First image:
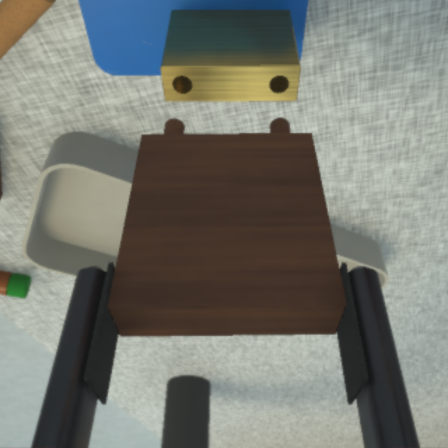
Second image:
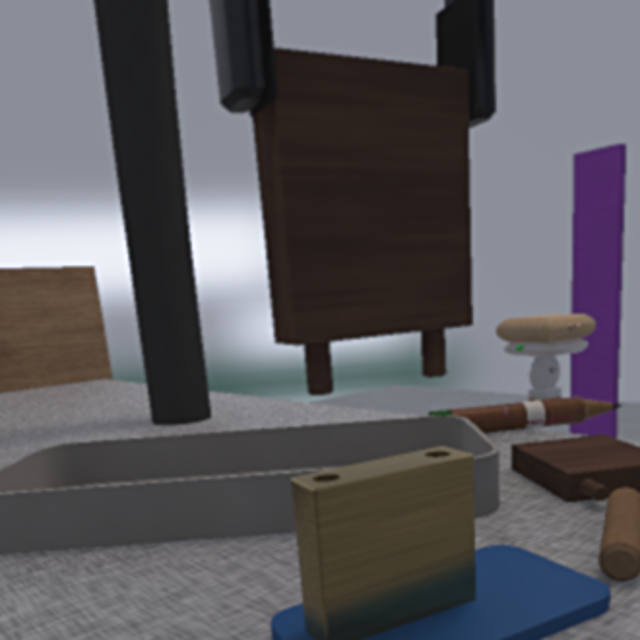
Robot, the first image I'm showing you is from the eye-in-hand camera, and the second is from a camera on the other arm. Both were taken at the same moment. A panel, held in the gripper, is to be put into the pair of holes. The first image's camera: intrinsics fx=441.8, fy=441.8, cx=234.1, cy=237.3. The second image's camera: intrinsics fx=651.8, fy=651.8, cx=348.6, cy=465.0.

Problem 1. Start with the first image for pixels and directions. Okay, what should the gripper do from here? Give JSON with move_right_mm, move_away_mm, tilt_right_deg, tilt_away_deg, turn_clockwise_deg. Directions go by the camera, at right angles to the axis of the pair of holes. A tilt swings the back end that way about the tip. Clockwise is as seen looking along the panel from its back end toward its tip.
{"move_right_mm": 1.3, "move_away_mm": -1.9, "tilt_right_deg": 0, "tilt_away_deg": 1, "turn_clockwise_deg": 0}
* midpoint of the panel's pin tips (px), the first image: (227, 125)
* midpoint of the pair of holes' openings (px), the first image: (230, 84)
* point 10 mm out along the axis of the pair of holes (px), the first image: (230, 100)
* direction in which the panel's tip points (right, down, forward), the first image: [-0.01, -0.77, 0.64]
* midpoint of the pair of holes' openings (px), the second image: (384, 465)
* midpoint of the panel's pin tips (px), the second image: (380, 384)
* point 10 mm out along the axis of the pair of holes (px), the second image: (382, 430)
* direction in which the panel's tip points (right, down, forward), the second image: [0.07, 0.96, 0.26]
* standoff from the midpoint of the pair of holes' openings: 22.2 mm
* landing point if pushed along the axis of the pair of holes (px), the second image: (384, 463)
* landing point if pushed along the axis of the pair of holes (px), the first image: (227, 89)
